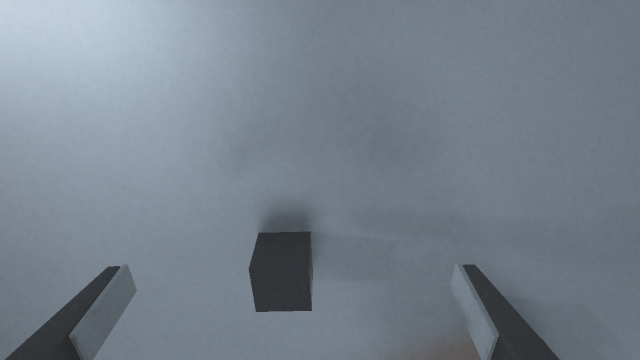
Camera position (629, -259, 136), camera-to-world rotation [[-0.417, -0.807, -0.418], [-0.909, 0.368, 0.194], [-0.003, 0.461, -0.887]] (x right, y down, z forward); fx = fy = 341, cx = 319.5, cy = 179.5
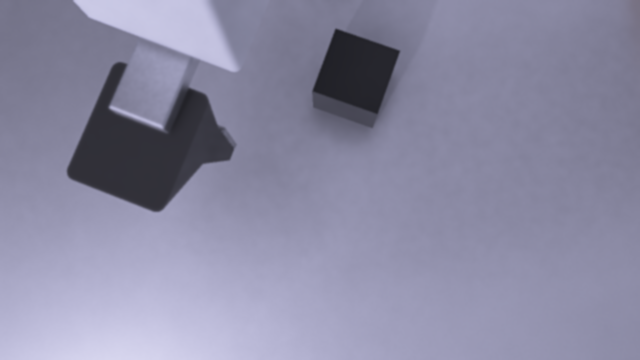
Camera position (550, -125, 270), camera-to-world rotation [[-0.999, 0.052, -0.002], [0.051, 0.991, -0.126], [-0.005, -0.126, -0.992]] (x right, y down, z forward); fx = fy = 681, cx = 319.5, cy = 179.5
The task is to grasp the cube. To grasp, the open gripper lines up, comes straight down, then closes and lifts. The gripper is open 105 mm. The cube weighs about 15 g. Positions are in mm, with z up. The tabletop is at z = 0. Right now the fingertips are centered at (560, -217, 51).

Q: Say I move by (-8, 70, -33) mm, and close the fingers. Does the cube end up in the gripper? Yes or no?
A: No

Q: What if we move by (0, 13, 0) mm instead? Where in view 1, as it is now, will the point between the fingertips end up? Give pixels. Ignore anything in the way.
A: (258, 288)

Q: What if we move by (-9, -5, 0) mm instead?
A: (316, 290)

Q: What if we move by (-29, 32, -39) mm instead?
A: (266, 281)
